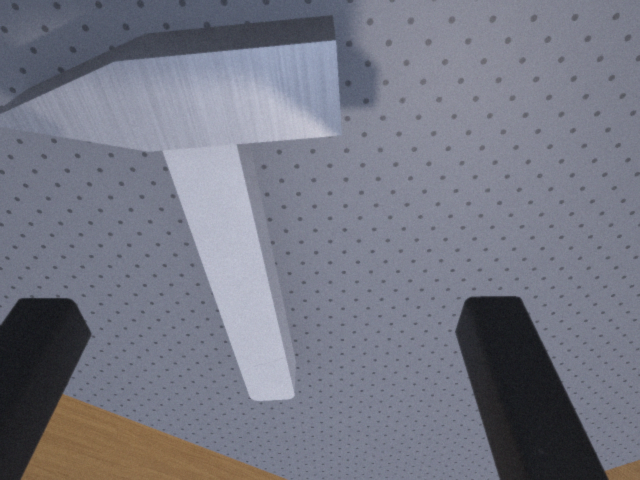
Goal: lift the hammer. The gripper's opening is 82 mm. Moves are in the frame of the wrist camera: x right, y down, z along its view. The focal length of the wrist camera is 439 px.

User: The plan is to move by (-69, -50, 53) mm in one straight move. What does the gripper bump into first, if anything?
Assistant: The hammer

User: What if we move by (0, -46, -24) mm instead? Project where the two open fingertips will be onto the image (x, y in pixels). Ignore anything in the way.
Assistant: (8, 63) and (504, 63)

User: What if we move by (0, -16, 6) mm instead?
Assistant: (97, 243) and (451, 241)
